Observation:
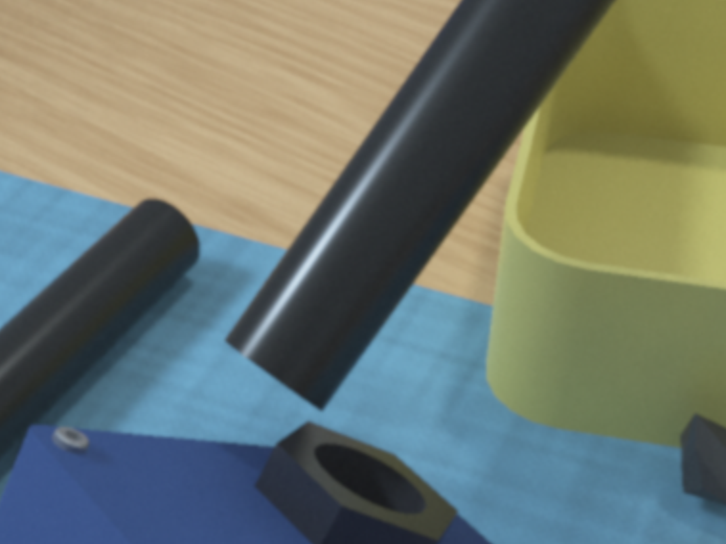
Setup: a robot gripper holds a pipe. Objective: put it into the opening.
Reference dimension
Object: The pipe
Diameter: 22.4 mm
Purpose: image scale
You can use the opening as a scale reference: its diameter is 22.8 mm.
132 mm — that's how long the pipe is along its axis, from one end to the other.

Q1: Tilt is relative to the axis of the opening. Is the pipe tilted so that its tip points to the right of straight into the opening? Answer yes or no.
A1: no
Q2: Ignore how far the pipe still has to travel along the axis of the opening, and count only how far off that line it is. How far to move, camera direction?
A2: 10.5 mm toward the camera.
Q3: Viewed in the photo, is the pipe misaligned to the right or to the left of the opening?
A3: Left
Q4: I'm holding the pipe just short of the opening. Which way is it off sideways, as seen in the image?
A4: Left.
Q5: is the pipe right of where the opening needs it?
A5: no
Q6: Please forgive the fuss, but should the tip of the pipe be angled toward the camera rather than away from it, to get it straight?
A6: No
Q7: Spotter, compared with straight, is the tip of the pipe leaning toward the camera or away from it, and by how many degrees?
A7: Toward the camera, 17°
